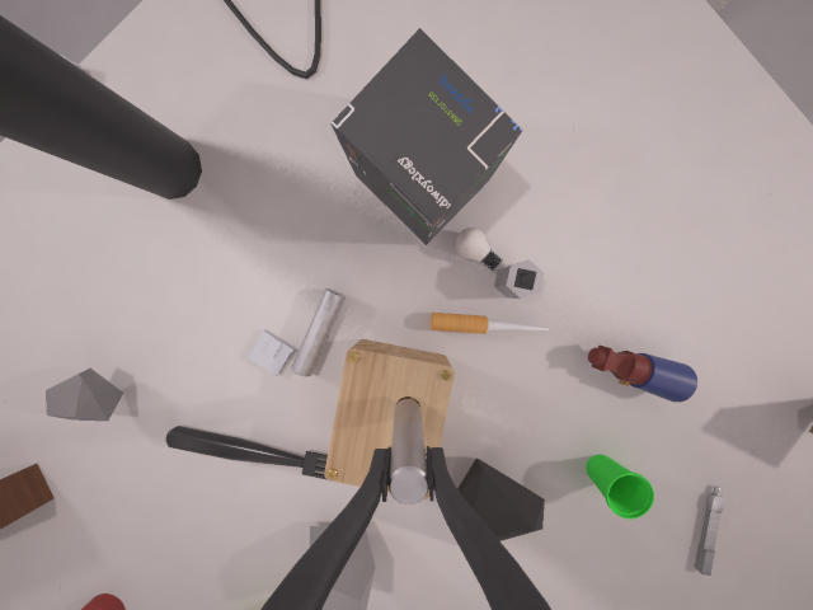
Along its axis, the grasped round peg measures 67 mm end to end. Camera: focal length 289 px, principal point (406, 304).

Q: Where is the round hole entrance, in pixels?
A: (407, 409)
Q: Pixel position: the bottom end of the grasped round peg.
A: (407, 410)
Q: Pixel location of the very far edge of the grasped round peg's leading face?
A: (407, 422)
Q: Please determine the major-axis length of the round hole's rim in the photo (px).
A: 26 px
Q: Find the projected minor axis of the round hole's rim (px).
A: 25 px
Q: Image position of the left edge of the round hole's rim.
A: (395, 408)
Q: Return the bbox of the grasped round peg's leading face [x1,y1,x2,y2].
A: [396, 399, 419, 422]
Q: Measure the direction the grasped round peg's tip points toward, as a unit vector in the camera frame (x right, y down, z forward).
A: [0.00, -0.09, 1.00]
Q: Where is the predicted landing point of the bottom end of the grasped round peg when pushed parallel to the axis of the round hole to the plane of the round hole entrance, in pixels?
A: (407, 406)
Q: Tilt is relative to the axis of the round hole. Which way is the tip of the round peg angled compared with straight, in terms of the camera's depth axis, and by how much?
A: Toward the camera, 3°
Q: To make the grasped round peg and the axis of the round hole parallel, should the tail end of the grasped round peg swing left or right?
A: left
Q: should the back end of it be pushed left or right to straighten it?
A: left
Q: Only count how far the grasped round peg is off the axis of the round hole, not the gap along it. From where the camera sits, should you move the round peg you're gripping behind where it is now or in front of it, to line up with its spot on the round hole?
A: Behind
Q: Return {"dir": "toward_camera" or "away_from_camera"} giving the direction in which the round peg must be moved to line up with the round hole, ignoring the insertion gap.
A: {"dir": "away_from_camera"}
